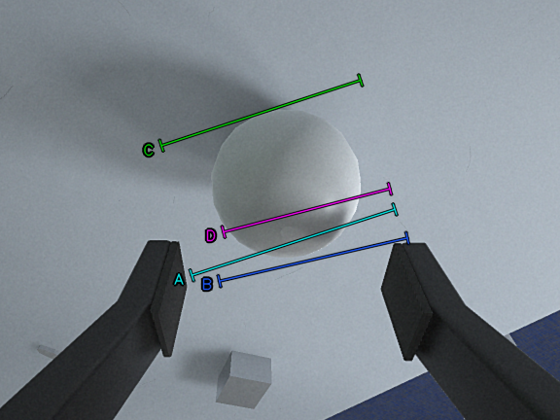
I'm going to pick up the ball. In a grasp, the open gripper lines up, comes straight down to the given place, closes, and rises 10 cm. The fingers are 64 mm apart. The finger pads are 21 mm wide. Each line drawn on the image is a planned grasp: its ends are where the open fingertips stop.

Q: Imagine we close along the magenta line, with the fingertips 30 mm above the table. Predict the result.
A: It's held firmly, and lifts cleanly.
